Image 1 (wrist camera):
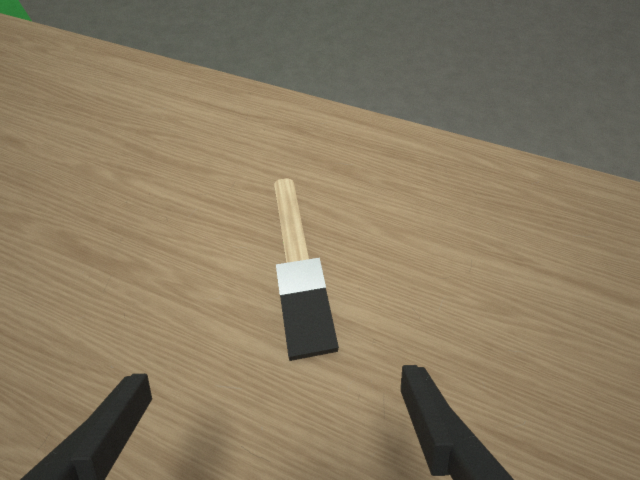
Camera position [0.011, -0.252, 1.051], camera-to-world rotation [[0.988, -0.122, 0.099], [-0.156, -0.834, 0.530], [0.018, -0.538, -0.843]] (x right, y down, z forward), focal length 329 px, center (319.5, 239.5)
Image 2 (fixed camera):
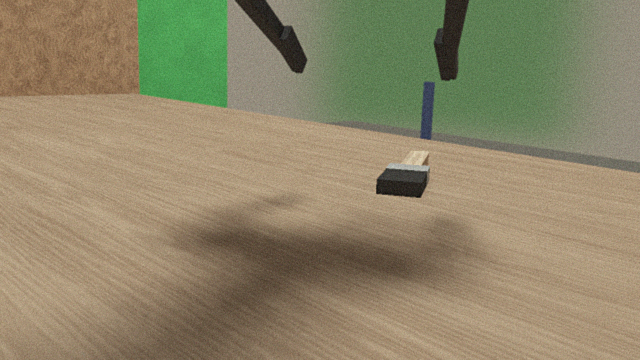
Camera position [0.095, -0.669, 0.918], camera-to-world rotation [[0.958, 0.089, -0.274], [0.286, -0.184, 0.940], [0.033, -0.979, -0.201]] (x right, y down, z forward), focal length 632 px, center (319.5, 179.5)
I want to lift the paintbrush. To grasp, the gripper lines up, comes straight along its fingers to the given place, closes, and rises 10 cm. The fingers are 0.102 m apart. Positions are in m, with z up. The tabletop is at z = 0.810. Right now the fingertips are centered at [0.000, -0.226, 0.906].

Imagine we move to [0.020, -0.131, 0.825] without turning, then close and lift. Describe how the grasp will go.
It's held firmly, and lifts cleanly.

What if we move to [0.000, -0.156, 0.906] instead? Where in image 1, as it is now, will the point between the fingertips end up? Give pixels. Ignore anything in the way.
[265, 239]

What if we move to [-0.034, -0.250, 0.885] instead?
[203, 465]

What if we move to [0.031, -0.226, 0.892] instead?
[346, 376]

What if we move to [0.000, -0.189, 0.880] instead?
[275, 317]

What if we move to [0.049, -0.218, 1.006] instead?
[492, 192]

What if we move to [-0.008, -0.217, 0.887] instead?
[261, 372]

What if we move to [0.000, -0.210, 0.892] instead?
[276, 350]
